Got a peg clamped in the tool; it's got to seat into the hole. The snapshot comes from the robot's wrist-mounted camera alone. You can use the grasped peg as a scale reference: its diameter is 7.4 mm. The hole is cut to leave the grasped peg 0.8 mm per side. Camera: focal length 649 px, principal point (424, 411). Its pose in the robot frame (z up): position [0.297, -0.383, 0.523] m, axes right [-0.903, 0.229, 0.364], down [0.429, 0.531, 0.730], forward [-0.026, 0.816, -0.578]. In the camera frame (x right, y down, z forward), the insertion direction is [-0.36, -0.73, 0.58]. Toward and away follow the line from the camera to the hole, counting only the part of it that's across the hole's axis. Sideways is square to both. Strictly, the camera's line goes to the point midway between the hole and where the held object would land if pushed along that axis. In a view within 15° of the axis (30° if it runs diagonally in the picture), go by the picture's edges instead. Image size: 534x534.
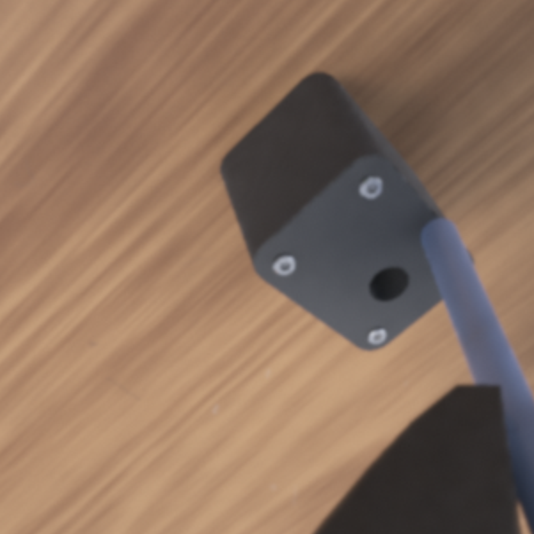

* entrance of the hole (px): (389, 284)
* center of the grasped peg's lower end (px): (439, 235)
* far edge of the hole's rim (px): (397, 297)
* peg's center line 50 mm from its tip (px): (511, 409)
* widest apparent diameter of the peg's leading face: 38 px
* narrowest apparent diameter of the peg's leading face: 32 px
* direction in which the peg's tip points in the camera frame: [-0.19, -0.69, 0.70]
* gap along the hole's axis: 2.5 mm
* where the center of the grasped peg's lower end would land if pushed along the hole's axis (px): (434, 228)
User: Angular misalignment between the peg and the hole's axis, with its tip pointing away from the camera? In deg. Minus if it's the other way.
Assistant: 11
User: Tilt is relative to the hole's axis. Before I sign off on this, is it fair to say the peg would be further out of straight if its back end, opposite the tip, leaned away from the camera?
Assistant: No
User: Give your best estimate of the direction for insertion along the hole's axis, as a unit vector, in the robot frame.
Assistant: [0.00, 0.00, -1.00]
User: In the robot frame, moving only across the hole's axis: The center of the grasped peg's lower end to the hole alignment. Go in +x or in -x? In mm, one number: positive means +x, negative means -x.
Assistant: 12.6
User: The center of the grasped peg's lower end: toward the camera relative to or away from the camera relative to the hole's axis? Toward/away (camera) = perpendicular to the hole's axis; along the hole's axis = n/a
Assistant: toward
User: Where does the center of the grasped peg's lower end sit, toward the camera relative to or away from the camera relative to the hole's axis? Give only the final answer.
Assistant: toward
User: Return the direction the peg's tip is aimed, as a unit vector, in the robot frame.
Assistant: [-0.14, 0.16, -0.98]
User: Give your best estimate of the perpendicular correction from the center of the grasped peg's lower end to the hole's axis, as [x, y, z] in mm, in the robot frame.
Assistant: [12.6, 8.5, 0.0]
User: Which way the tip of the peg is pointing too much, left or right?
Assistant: It points too much to the right.
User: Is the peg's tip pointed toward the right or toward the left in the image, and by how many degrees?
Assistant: Toward the right, 7°
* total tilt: 12 deg
